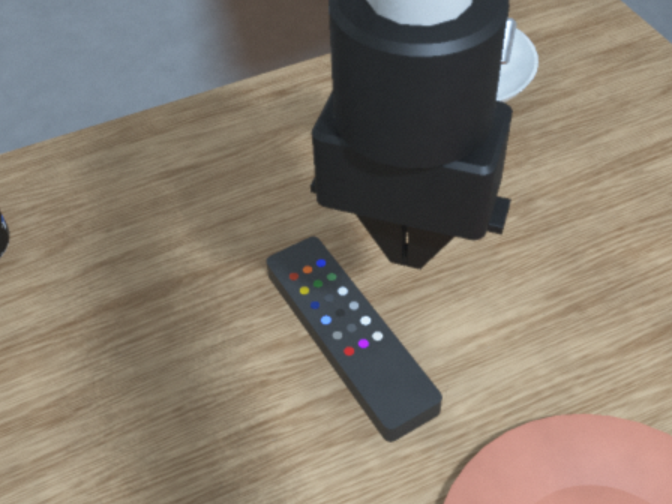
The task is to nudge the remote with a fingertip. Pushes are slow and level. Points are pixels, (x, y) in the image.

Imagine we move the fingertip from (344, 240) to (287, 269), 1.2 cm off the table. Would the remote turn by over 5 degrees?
Yes

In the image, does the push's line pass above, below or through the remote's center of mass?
Above it

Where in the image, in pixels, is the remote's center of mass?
(349, 331)

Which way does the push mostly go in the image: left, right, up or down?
left
